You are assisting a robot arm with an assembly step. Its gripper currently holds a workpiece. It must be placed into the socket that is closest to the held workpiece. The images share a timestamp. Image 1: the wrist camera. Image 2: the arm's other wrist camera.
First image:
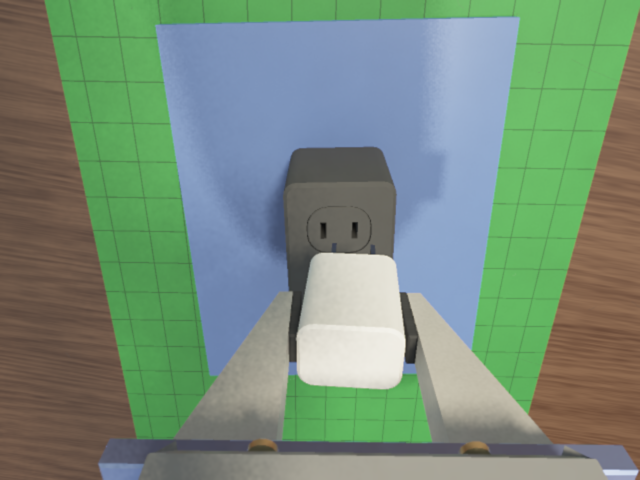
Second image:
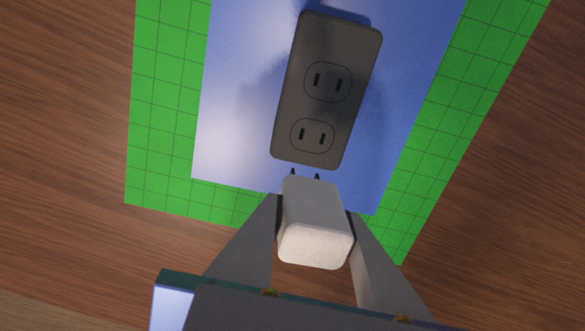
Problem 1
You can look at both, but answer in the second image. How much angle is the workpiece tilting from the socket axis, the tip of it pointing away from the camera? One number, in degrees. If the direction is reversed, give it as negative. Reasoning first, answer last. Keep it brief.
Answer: If it were straight, the workpiece would be seen about 28° from end-on
It's seen about 30° from end-on
Its back end leans 30 - 28 = 2° farther from the camera, so its tip points closer to the camera
=> -2

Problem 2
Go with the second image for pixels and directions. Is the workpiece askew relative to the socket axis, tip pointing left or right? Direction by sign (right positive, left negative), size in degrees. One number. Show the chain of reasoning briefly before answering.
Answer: Tip at (303, 175)
50 mm back along its center line: (314, 240)
If it were straight, that would be at (306, 238)
The difference has a component of 8.1 px right
At about 2.67 px/mm, that's 8.1 / 2.67 = 3.0 mm
Its back end leans asin(3.0 / 50) = 3° that way, so its tip points left
=> -3

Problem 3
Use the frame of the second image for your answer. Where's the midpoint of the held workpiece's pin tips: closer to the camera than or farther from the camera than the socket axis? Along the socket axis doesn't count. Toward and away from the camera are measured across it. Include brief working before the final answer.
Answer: The second image: tip at (303, 175), socket at (312, 136)
The first image: tip at (353, 251), socket at (339, 230)
Let g be the gap along the axis, d the offset away from the second image's camera, and s the offset to the right in the second image
s ≈ -6.6 mm
In the second image it looks 19.0 mm out along the axis: 0.37 g + 0.93 d + 0.04 s = 19.0
In the first image it looks 7.4 mm out along the axis: 0.44 g - 0.86 d + 0.26 s = 7.4
Solving: g = 34.4 mm, d = 7.0 mm
=> Farther
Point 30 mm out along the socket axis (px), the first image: (341, 267)
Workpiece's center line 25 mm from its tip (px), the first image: (351, 292)
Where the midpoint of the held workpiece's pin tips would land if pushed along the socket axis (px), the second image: (302, 148)
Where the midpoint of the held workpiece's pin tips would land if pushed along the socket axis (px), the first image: (348, 210)
